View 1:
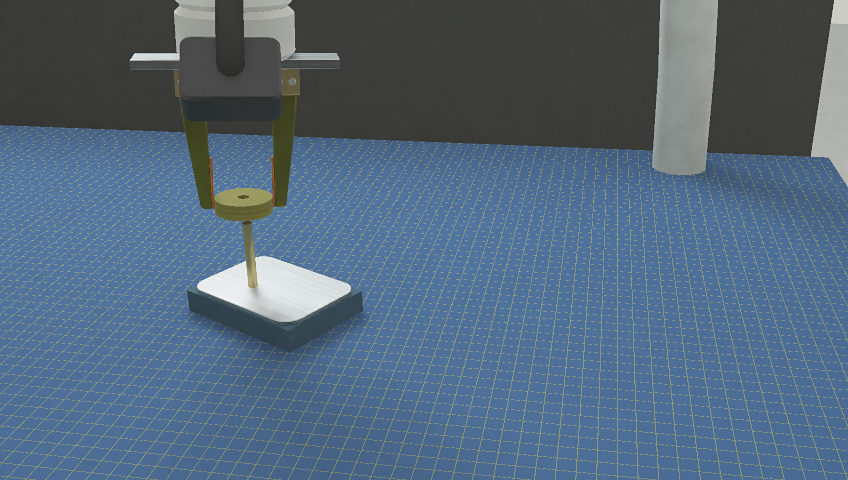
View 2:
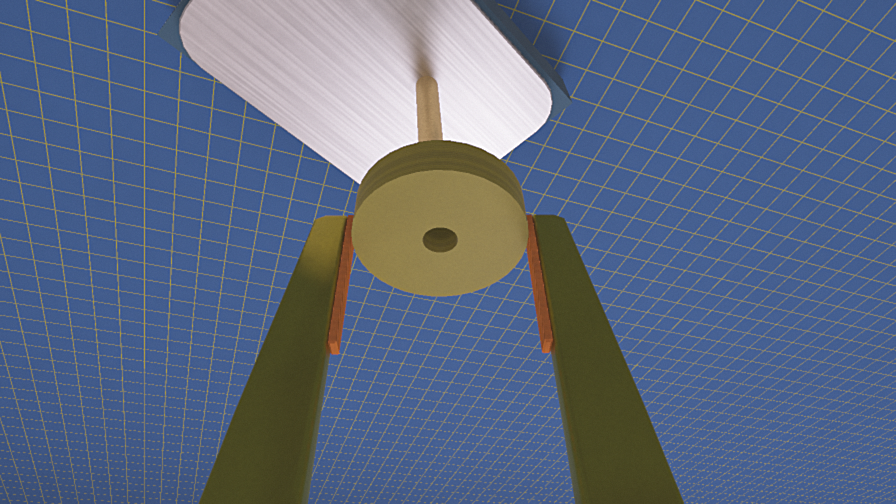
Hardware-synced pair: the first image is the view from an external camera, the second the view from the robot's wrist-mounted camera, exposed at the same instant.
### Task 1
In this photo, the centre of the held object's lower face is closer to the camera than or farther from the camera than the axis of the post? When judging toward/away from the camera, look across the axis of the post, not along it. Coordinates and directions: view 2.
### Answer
Farther
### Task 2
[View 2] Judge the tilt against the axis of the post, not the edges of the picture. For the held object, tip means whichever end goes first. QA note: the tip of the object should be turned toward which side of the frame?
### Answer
Left
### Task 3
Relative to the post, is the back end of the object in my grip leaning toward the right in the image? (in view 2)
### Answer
No
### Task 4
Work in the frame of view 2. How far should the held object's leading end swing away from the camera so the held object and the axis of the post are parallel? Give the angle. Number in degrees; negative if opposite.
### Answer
1
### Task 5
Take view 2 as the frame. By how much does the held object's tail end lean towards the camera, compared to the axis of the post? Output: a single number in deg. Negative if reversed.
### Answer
-1
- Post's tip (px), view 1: [246, 222]
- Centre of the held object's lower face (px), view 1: [244, 211]
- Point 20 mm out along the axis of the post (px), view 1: [243, 193]
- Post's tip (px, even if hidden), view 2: [433, 184]
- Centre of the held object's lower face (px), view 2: [440, 208]
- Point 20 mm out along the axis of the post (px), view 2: [437, 245]
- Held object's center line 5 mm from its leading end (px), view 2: [440, 224]
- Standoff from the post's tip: 7 mm
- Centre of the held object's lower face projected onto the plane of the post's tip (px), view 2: [438, 187]
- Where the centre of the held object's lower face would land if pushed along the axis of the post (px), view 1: [245, 222]
